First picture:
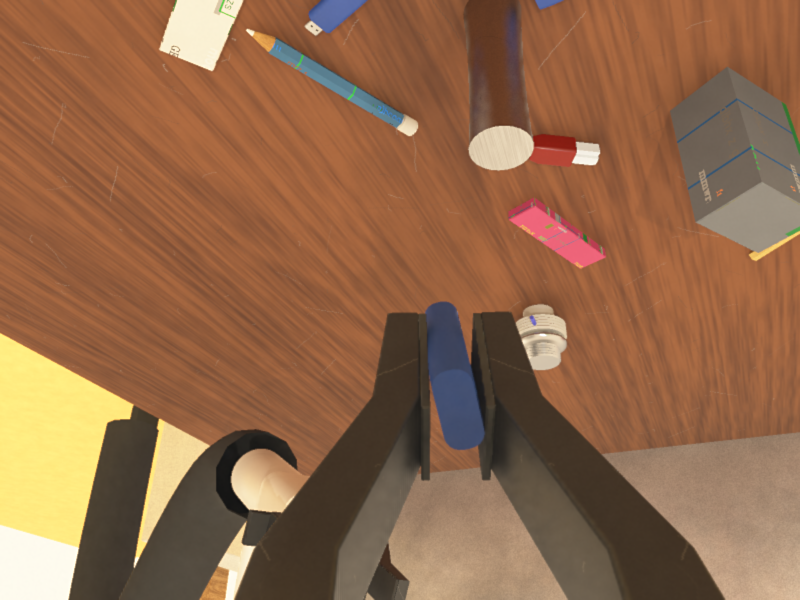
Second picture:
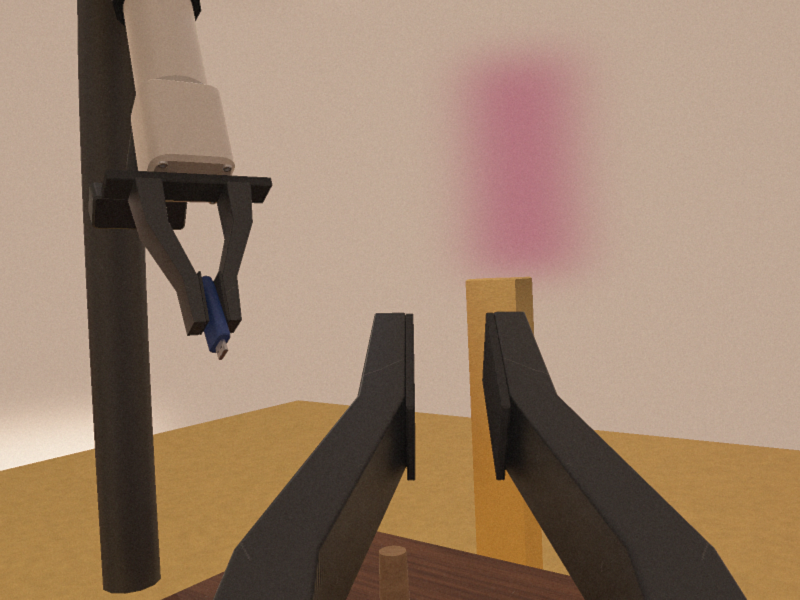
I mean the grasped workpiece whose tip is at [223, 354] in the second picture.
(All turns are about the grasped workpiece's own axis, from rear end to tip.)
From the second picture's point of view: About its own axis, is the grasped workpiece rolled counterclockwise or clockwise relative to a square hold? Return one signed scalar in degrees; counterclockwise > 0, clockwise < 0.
-13
